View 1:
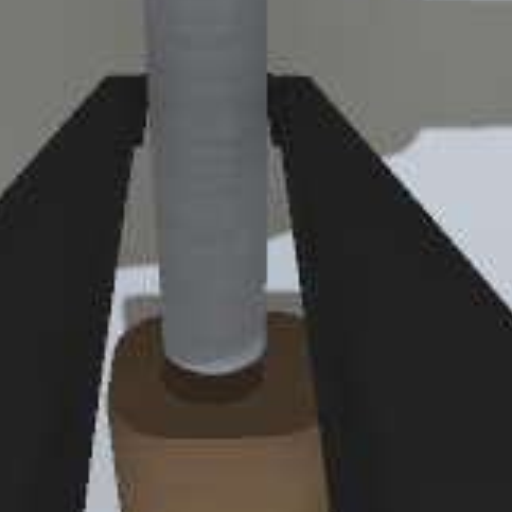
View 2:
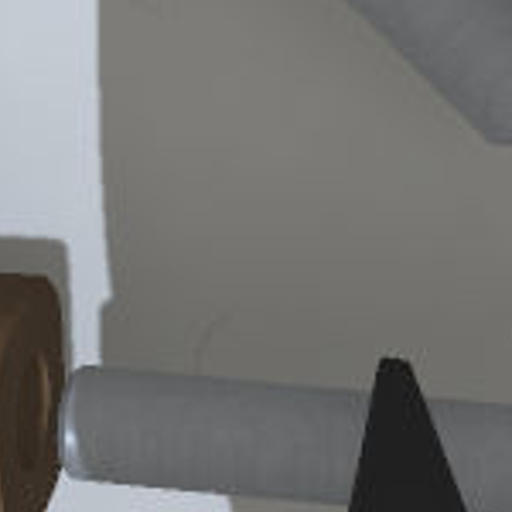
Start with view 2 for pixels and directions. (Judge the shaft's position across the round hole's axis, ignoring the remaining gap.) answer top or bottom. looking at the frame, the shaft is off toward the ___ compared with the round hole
bottom

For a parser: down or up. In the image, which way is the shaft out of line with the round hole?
down

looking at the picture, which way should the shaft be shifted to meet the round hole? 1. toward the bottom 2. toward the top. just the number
2
